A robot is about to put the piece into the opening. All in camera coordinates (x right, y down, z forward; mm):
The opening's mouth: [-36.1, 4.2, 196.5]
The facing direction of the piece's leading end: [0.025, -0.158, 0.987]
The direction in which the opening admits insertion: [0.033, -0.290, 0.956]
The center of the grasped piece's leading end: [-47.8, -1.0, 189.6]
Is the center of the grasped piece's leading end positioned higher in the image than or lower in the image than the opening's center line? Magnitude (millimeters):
Higher, 7.0 mm

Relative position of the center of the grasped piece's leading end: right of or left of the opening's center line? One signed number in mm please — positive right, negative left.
-11.6

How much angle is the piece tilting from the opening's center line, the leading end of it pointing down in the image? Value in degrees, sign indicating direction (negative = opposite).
+8

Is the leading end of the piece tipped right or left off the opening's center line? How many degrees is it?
0°
